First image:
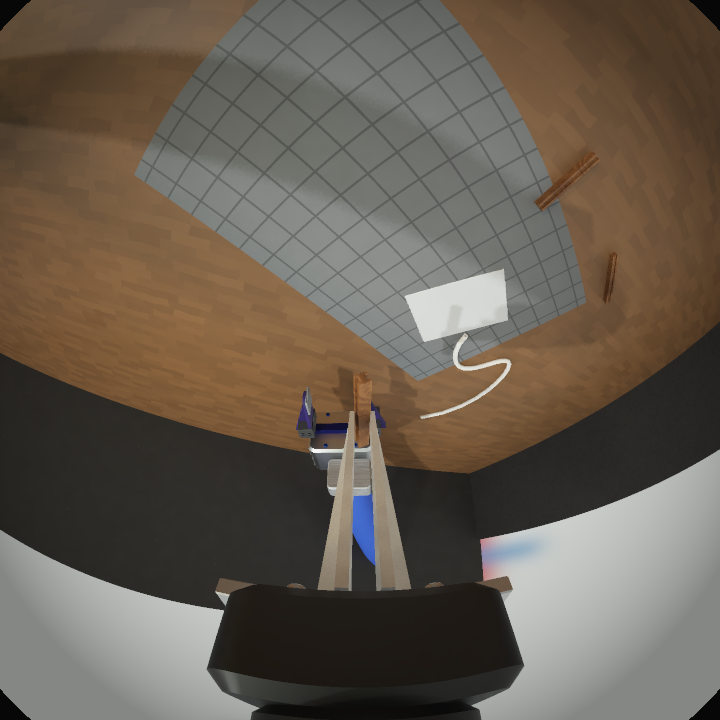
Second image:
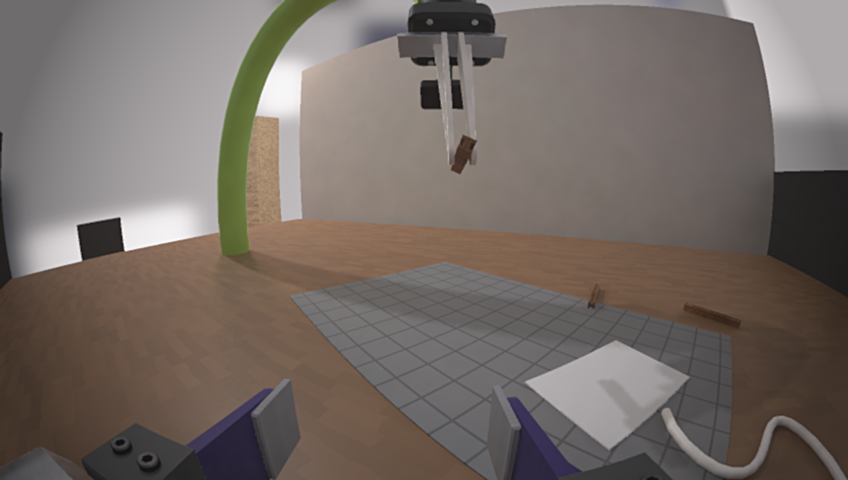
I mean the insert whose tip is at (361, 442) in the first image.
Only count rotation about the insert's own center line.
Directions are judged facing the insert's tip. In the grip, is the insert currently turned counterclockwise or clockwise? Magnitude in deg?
clockwise, 24°
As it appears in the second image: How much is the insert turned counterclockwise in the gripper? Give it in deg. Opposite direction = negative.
-24
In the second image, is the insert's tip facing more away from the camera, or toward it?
toward
